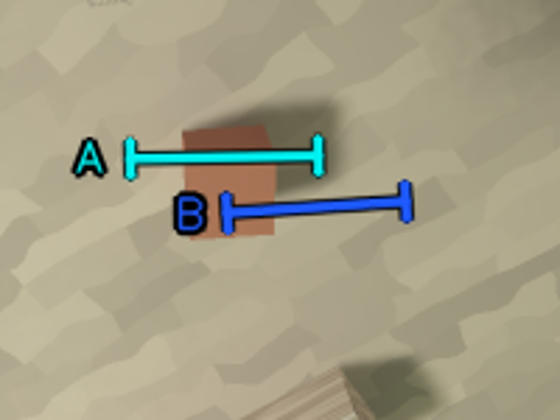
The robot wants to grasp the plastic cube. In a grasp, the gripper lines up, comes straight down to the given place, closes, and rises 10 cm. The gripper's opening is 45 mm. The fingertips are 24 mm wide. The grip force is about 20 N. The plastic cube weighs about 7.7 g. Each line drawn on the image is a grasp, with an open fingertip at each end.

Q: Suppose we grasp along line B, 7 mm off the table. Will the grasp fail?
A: Yes.
